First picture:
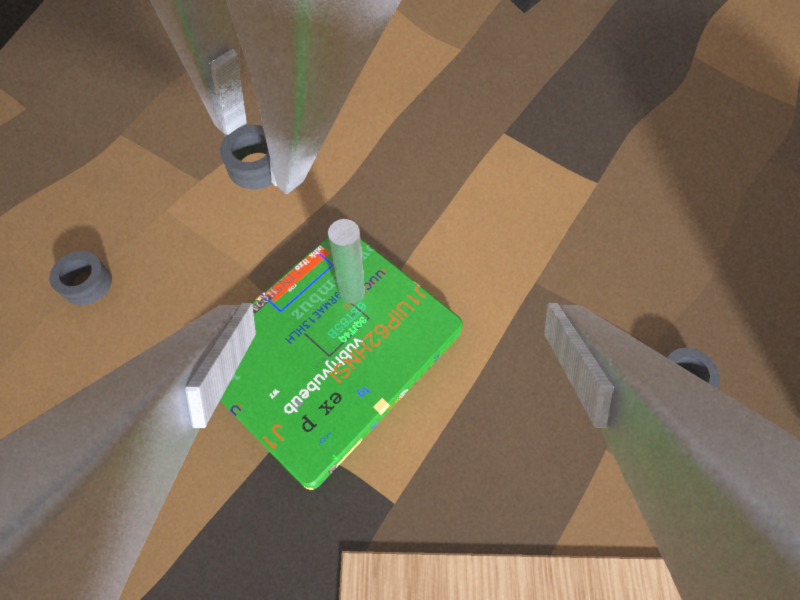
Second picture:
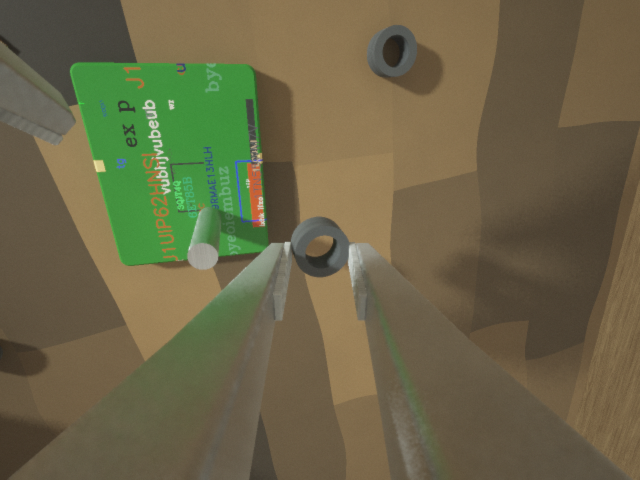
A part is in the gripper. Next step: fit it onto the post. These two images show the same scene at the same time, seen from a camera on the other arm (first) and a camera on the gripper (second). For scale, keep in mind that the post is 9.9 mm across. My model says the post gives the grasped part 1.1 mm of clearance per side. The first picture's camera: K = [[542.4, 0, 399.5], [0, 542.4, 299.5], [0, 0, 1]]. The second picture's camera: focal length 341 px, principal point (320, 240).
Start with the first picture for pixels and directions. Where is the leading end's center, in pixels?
(256, 167)

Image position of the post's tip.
(343, 232)

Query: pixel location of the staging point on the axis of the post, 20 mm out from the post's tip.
(338, 192)

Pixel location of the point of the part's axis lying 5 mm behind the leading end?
(253, 156)

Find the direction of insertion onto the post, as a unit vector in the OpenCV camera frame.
[-0.02, 0.45, 0.90]

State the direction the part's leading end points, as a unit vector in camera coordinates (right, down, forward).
[-0.02, 0.45, 0.90]

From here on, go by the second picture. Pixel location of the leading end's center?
(316, 241)

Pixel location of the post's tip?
(202, 256)

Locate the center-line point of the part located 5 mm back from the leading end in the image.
(320, 247)

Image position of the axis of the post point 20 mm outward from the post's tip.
(197, 286)

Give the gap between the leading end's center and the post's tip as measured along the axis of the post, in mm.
0.2 mm

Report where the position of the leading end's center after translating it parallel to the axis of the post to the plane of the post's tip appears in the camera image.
(316, 241)

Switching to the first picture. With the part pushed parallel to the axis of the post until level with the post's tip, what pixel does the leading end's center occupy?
(256, 167)

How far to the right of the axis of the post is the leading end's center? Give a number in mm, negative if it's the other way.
-22.0

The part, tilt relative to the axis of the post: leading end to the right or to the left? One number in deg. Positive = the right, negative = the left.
-0.1

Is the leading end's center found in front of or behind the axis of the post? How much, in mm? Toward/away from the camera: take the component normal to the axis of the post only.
Behind, 32.6 mm

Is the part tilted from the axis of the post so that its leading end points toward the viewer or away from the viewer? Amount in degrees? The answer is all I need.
0.0°
